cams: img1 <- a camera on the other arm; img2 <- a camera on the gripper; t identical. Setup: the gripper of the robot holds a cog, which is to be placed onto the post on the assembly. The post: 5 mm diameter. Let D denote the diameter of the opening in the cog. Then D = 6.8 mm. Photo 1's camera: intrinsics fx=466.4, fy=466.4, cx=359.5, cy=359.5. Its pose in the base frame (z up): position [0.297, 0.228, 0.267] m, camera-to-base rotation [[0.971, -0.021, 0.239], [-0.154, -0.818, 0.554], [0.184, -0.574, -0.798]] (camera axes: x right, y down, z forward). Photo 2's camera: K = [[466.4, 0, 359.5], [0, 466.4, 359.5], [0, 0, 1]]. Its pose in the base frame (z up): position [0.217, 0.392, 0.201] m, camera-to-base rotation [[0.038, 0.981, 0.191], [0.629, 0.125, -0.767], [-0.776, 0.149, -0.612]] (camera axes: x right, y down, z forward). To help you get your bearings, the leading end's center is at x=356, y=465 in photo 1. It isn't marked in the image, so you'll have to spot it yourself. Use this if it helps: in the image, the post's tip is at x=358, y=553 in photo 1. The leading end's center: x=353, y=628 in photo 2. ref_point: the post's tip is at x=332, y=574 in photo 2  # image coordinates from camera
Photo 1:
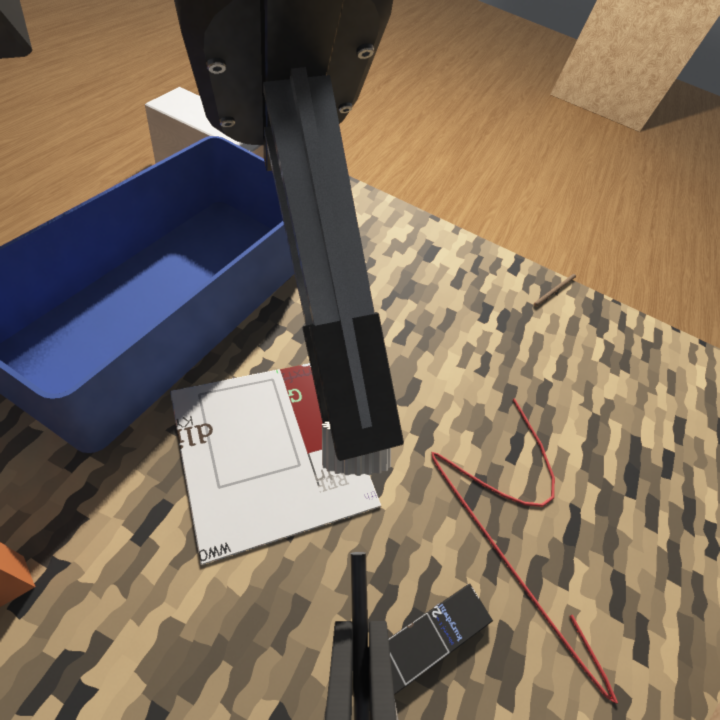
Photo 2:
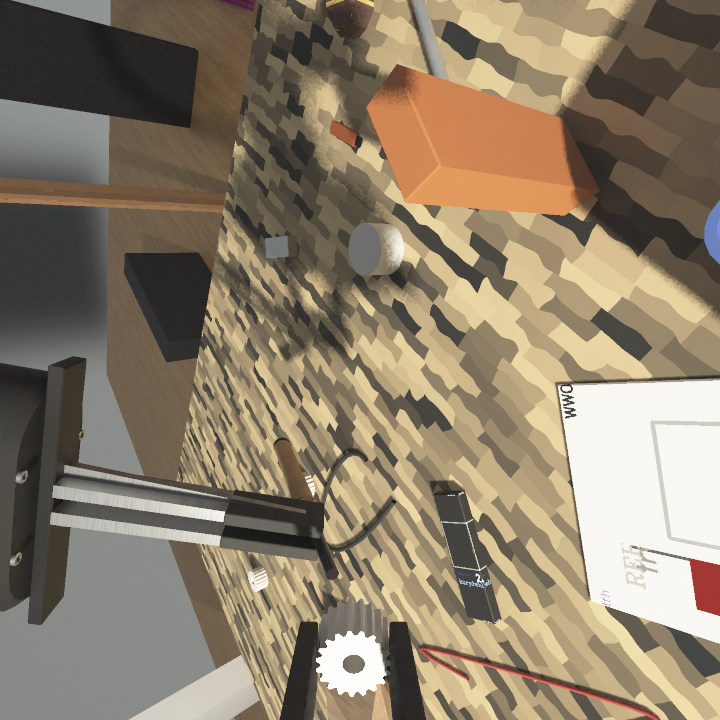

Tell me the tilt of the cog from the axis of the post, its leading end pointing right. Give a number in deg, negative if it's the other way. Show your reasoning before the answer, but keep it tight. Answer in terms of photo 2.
Leading end at x=353, y=628
10 mm back along its center line: x=353, y=654
If it were straight, that would be at x=363, y=653
The difference has a component of 9.5 px left
At about 3.39 px/mm, that's 9.5 / 3.39 = 2.8 mm
Its tail end leans asin(2.8 / 10) = 16° that way, so its leading end points right
Final answer: 16
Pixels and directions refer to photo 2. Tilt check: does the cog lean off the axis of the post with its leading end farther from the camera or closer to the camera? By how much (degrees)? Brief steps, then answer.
Leading end at x=353, y=628
10 mm back along its center line: x=353, y=654
If it were straight, that would be at x=363, y=653
The difference has a component of 3.0 px closer to the camera
At about 2.51 px/mm, that's 3.0 / 2.51 = 1.2 mm
Its tail end leans asin(1.2 / 10) = 7° that way, so its leading end points farther from the camera
Final answer: farther, 7°
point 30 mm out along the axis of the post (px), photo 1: x=356, y=457
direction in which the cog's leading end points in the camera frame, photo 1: [-0.01, 1.00, 0.06]
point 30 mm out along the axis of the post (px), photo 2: x=356, y=635
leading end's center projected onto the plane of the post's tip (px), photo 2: x=332, y=574
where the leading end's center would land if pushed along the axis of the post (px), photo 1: x=358, y=553
